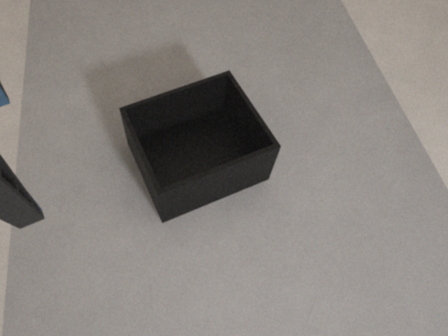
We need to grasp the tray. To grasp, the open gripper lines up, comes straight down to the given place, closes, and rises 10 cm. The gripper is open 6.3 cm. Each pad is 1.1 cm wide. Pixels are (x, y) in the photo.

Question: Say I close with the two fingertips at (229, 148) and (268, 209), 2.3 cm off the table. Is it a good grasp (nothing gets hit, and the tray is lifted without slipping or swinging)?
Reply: Yes
